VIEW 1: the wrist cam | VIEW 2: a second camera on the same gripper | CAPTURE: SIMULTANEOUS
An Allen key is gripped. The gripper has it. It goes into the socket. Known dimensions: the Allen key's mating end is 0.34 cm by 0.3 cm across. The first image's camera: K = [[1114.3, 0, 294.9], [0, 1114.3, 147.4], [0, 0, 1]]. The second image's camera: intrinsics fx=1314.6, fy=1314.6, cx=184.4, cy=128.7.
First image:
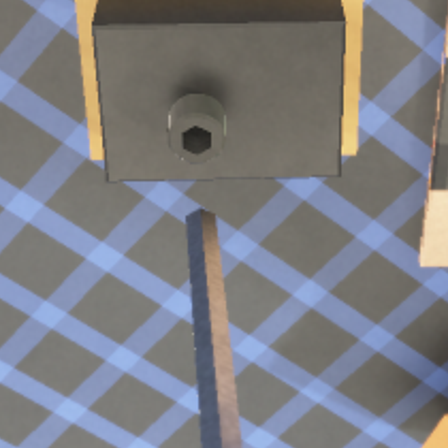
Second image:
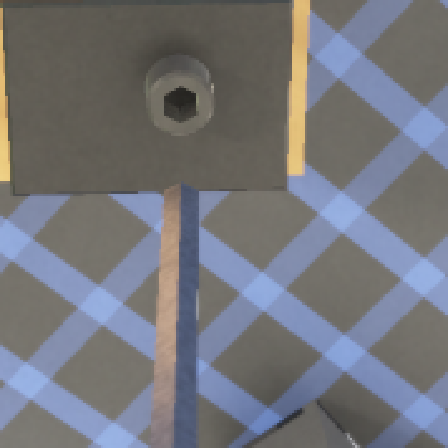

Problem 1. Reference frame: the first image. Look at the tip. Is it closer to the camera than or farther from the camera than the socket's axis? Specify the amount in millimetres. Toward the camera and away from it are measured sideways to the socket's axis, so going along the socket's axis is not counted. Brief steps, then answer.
The first image: tip at (200, 221), socket at (196, 140)
The second image: tip at (181, 198), socket at (180, 105)
Let g be the gap along the axis, d the offset away from the first image's camera, and s the offset to the right in the first image
s ≈ 0.8 mm
In the first image it looks 8.0 mm out along the axis: 0.51 g + 0.86 d - 0.01 s = 8.0
In the second image it looks 7.8 mm out along the axis: 0.38 g - 0.91 d - 0.18 s = 7.8
Solving: g = 17.9 mm, d = -1.3 mm
Final answer: 1.3 mm closer
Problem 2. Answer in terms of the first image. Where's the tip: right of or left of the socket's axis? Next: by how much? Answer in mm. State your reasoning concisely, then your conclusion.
Tip at (200, 221), socket at (196, 140)
Gap along the axis ≈ 17.9 mm
Pushed straight in, it lands at (203, 130)
Its miss has a component of 7.0 px right
Scale that way ≈ 8.83 px/mm
Offset = 7.0 / 8.83 = 0.8 mm
Final answer: 0.8 mm right
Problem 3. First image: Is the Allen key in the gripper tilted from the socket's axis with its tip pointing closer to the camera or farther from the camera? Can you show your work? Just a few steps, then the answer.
Tip at (200, 221)
30 mm back along its center line: (219, 422)
If it were straight, that would be at (193, 446)
The difference has a component of 22.5 px closer to the camera
At about 9.49 px/mm, that's 22.5 / 9.49 = 2.4 mm
Its rear end leans asin(2.4 / 30) = 5° that way, so its tip points farther from the camera
Final answer: Farther
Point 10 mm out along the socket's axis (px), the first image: (194, 188)
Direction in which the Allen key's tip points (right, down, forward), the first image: [-0.12, -0.45, 0.88]
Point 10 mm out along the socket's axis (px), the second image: (186, 146)
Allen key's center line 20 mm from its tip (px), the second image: (177, 341)
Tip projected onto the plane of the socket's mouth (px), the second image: (171, 117)
